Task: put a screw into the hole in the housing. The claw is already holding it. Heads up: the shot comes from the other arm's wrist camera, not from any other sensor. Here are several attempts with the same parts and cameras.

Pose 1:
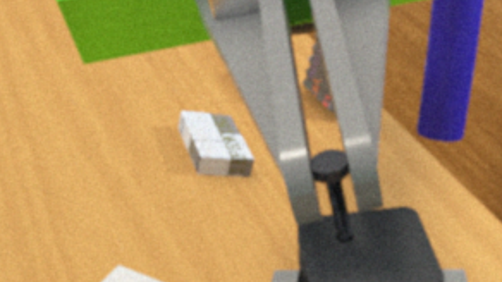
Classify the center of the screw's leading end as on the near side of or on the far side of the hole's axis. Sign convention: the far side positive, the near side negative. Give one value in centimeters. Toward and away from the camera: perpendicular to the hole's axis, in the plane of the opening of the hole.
0.00
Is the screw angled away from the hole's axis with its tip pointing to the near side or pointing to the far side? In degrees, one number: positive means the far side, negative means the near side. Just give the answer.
1
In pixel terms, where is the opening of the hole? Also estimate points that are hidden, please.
(345, 236)

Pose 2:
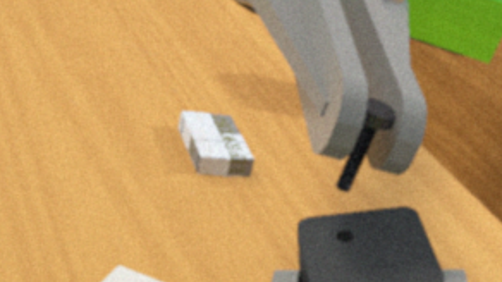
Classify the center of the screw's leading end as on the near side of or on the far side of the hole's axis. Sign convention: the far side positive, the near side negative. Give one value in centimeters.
0.31
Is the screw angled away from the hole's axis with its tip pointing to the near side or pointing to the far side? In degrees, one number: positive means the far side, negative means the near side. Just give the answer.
-6
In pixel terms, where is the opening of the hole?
(345, 236)

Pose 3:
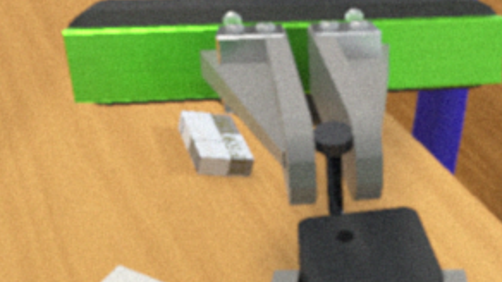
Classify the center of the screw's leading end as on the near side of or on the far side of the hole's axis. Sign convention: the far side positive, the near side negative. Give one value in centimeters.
-0.15
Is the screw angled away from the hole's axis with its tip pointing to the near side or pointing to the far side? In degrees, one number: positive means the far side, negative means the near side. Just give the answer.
2
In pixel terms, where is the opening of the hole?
(345, 236)

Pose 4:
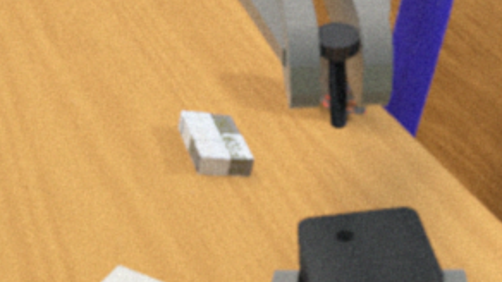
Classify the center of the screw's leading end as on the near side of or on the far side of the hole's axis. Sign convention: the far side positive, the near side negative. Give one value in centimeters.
0.01
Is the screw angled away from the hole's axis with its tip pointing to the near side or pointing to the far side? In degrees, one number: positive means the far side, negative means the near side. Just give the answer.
7
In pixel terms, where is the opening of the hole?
(345, 236)

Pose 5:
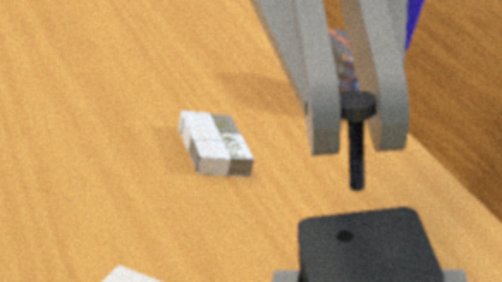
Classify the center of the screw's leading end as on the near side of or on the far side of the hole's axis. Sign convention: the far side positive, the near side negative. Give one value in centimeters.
-0.06
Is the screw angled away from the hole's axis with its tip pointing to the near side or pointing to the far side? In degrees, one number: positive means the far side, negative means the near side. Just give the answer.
-5
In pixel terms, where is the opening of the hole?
(345, 236)

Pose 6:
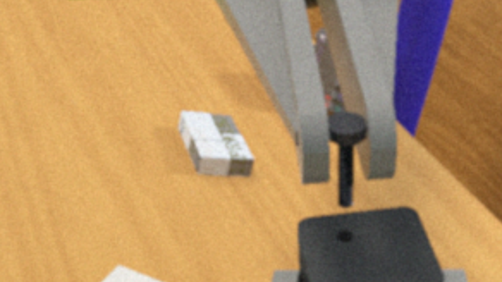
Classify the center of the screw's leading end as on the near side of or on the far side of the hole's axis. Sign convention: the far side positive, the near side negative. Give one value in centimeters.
0.00
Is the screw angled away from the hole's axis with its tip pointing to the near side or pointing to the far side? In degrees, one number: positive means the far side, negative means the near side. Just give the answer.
0
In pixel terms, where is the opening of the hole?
(345, 236)

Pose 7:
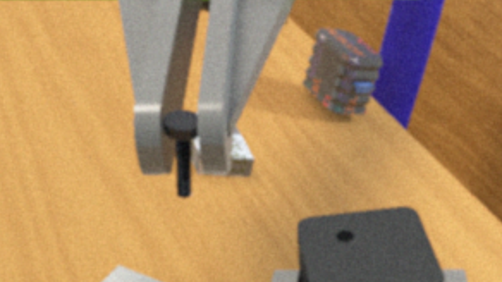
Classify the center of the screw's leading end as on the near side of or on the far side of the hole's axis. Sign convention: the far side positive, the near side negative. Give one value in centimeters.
1.64
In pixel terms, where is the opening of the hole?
(345, 236)

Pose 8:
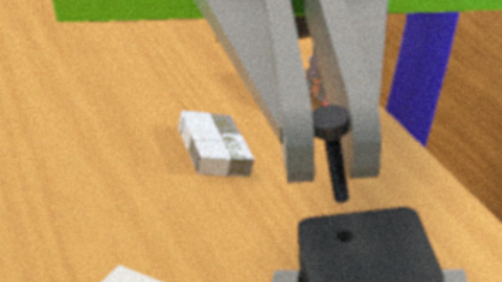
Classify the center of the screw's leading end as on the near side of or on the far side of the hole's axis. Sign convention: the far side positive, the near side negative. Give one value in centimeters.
-0.25
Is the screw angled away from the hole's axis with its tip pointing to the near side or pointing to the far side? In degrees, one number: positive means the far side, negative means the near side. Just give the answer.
1
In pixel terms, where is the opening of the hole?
(345, 236)
